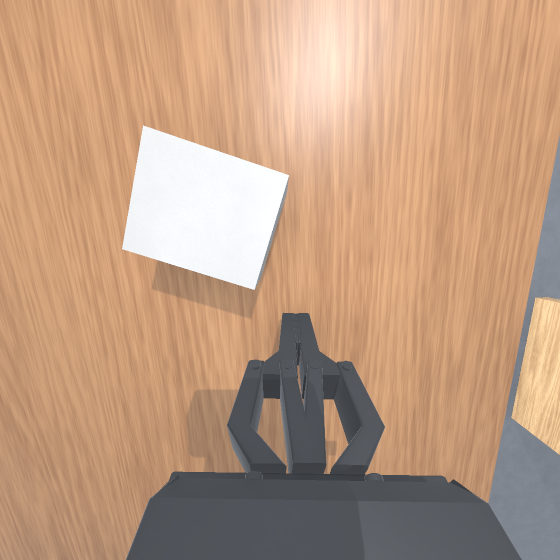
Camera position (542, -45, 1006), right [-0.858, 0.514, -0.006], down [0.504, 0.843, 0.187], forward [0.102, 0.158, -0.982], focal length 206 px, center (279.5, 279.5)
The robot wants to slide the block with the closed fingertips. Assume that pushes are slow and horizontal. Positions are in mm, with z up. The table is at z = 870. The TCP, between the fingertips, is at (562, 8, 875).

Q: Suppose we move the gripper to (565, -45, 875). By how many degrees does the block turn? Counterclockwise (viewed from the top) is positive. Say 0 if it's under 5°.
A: 0

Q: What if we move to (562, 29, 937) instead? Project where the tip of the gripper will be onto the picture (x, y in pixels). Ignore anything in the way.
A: (332, 431)
